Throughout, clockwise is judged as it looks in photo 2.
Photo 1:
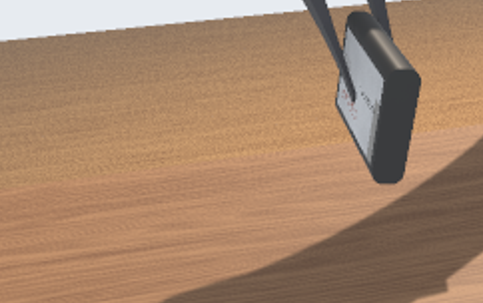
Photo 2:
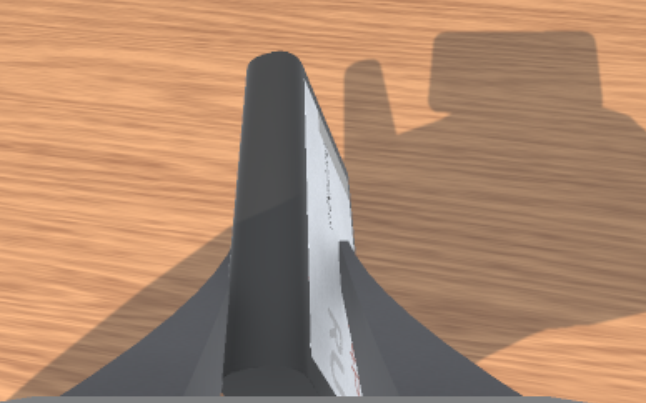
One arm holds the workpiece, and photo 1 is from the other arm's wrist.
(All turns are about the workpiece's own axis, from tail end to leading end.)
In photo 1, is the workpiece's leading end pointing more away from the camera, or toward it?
toward
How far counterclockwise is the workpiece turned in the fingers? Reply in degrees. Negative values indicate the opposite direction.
19
